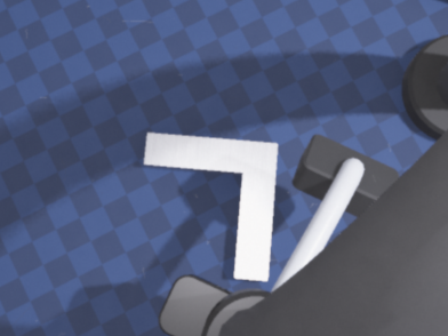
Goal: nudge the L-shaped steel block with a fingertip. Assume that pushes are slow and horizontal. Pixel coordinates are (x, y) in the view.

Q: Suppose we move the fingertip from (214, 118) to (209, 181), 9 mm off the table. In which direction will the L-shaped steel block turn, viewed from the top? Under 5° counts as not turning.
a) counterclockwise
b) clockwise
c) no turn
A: a

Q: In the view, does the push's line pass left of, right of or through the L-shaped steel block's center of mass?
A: Left of it

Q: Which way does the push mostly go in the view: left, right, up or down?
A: down
